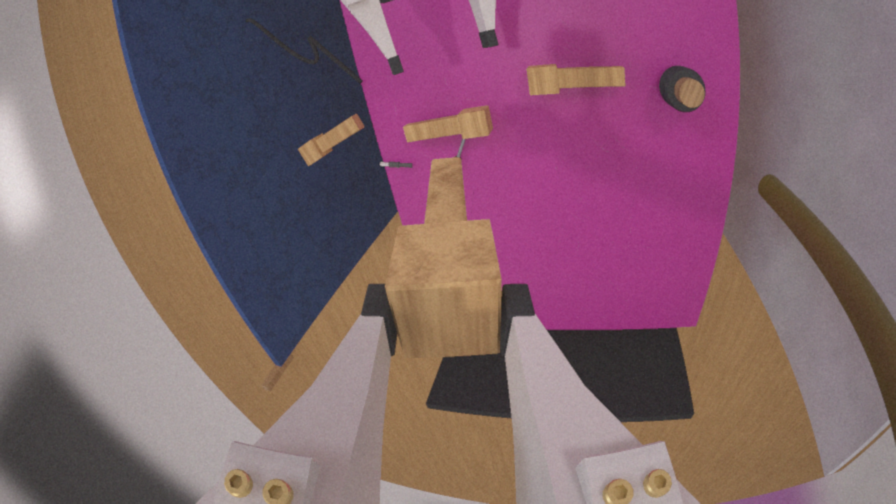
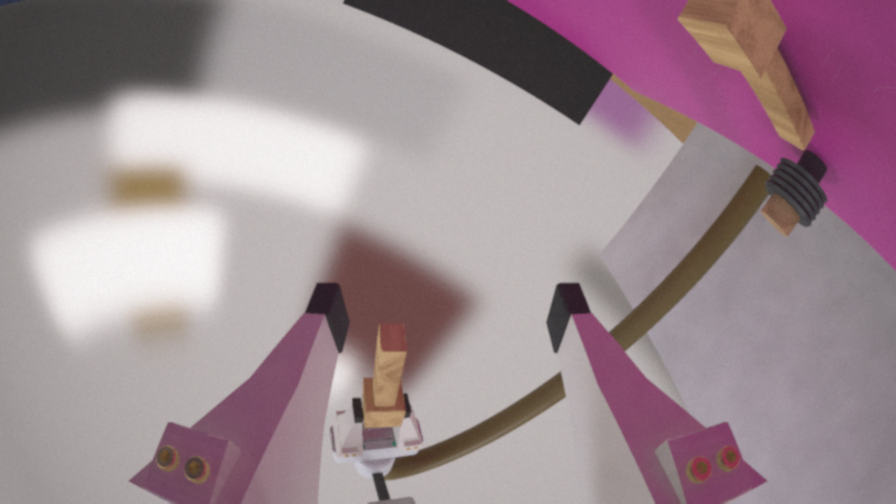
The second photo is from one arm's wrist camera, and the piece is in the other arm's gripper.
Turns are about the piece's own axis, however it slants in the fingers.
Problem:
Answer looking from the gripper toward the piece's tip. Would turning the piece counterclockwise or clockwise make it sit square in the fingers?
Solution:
Clockwise
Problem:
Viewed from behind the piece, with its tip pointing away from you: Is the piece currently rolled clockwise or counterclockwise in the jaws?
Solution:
Counterclockwise
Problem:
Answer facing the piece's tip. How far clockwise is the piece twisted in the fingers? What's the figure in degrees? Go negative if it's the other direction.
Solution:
5
